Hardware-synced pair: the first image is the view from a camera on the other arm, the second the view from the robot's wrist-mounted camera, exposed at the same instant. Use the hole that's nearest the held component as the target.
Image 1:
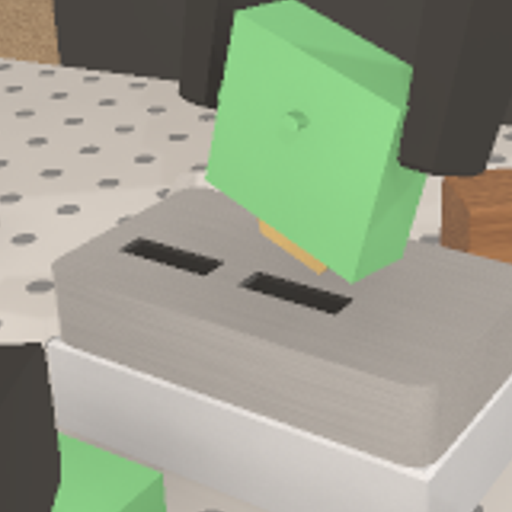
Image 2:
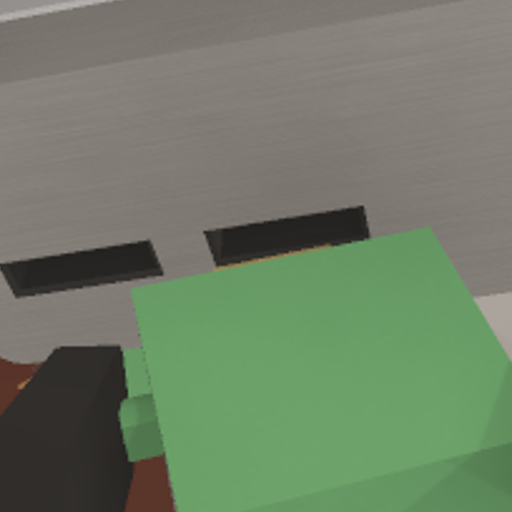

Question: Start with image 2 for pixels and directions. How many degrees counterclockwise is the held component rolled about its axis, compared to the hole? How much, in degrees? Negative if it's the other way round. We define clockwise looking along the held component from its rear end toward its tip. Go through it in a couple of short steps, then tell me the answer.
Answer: Across its tip, its midline runs from (215, 275) to (329, 251)
Matched to the hole, that would run from (217, 282) to (328, 244)
So it's rolled about 9° clockwise
=> -9
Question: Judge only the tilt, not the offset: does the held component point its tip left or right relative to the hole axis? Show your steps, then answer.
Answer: Tip at (273, 263)
30 mm back along its center line: (338, 432)
If it were straight, that would be at (268, 449)
The difference has a component of 69.7 px right
At about 9.16 px/mm, that's 69.7 / 9.16 = 7.6 mm
Its rear end leans asin(7.6 / 30) = 15° that way, so its tip points left
=> left
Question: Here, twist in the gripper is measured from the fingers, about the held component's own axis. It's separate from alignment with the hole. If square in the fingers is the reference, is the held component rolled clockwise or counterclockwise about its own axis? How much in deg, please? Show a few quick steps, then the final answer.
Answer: Across its tip, its midline runs from (215, 275) to (329, 251)
Square in the fingers, that would run from (215, 275) to (329, 251)
So it's rolled about 0°
=> 0°
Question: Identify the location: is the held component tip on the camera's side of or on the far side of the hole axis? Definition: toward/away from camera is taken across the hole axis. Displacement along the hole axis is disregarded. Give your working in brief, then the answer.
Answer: Image 2: tip at (273, 263), hole at (288, 237)
Image 1: tip at (293, 251), hole at (294, 292)
Let g be the gap along the axis, d the offset away from image 2's camera, and s the offset to the right in image 2
s ≈ -2.0 mm
In image 2 it looks 3.4 mm out along the axis: 0.66 g + 0.75 d + 0.01 s = 3.4
In image 1 it looks 7.7 mm out along the axis: 0.88 g - 0.33 d - 0.35 s = 7.7
Solving: g = 7.3 mm, d = -1.8 mm
=> camera's side
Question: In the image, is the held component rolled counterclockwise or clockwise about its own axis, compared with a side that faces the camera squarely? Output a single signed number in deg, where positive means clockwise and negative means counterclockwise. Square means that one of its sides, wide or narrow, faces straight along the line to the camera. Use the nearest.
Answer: 13
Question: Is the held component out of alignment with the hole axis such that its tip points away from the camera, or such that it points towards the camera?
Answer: away
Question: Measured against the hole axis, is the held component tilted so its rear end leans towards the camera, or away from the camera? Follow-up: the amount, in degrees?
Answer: 4° towards
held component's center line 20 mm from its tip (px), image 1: (315, 161)
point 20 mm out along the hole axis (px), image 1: (292, 195)
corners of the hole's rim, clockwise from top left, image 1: (242, 285), (257, 273), (348, 300), (334, 312)
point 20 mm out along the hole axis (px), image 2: (287, 344)
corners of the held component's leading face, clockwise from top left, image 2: (214, 268), (329, 244), (329, 258), (216, 281)
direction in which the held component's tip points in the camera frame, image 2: [-0.28, -0.60, 0.75]
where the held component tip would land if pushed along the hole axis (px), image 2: (273, 226)
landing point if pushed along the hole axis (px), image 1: (294, 285)
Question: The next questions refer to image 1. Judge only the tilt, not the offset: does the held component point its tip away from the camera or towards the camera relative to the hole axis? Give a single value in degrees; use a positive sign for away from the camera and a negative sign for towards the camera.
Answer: 8
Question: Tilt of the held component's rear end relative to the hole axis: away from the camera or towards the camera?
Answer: towards
